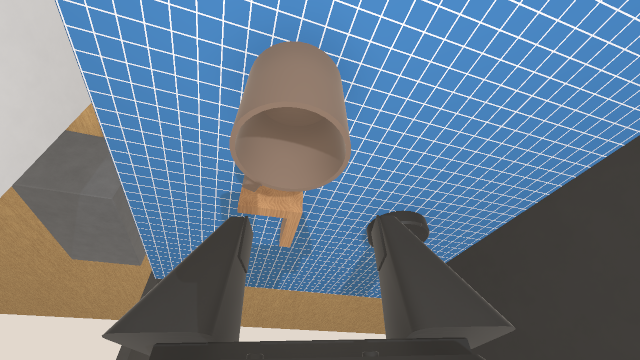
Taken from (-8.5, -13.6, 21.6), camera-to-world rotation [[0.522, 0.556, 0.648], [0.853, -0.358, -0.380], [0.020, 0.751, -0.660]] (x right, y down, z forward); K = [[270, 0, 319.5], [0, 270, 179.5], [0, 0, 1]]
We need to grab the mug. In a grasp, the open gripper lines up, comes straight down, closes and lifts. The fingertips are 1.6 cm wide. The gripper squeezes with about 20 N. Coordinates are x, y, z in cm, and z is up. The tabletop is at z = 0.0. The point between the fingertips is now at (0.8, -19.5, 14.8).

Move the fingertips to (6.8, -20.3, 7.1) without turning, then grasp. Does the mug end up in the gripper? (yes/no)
no
